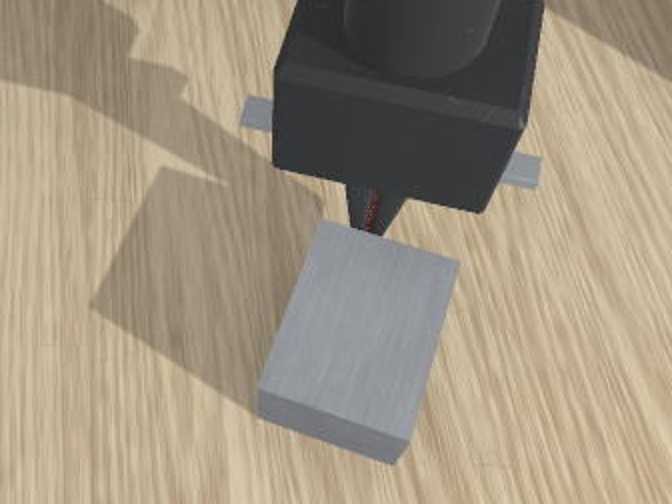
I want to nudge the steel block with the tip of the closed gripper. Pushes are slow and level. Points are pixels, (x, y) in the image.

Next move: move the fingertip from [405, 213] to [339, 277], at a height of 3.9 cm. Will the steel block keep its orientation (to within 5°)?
No.
